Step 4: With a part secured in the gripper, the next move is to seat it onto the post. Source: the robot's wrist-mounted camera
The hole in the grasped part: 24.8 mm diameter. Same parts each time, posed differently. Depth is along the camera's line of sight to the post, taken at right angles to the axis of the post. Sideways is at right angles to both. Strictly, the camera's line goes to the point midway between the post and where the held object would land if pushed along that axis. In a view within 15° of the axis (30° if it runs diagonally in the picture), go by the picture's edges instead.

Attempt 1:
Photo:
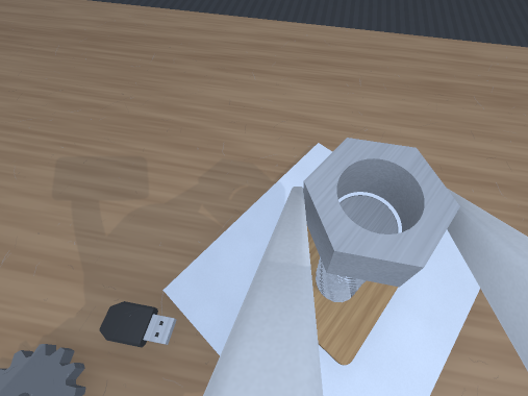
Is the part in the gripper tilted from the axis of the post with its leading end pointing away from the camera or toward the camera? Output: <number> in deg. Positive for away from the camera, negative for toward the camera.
-0.1
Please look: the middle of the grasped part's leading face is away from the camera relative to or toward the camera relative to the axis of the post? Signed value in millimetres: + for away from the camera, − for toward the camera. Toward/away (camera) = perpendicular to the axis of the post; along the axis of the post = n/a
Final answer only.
-0.1
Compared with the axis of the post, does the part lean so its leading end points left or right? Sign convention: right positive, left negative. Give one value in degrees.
0.2
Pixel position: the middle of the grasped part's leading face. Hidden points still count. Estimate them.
(365, 223)
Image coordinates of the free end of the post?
(365, 223)
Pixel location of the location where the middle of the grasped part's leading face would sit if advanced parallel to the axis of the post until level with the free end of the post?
(365, 223)

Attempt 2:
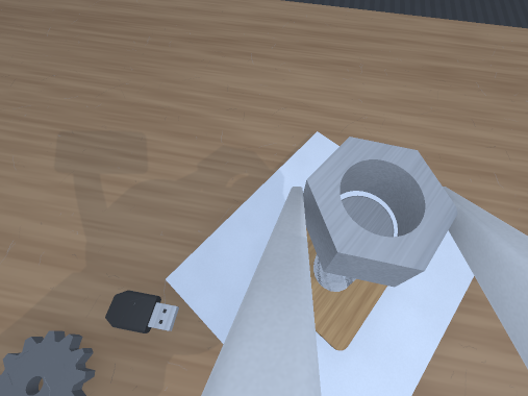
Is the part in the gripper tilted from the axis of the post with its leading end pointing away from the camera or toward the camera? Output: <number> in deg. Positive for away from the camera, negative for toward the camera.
-4.7
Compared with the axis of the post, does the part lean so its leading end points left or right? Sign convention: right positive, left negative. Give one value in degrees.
-2.3
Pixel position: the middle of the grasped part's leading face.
(362, 222)
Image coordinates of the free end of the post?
(361, 224)
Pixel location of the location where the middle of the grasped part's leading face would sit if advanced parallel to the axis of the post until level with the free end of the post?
(361, 224)

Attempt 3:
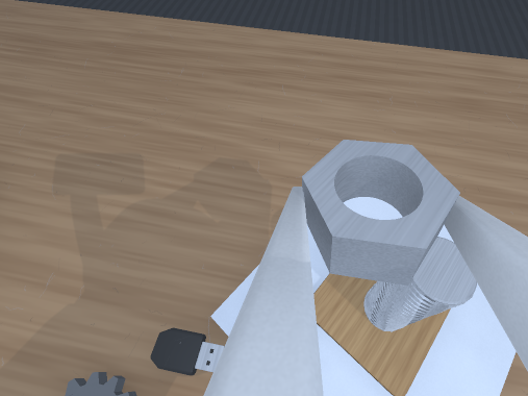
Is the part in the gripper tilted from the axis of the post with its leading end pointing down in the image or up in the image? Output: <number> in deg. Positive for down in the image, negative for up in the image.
10.8
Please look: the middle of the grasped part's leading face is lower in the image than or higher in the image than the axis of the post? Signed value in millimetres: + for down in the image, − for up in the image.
-11.2
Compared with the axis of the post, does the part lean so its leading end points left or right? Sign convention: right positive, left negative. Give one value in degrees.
3.6
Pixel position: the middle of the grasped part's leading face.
(368, 225)
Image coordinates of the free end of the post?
(442, 267)
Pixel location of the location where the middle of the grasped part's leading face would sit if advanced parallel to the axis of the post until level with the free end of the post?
(362, 236)
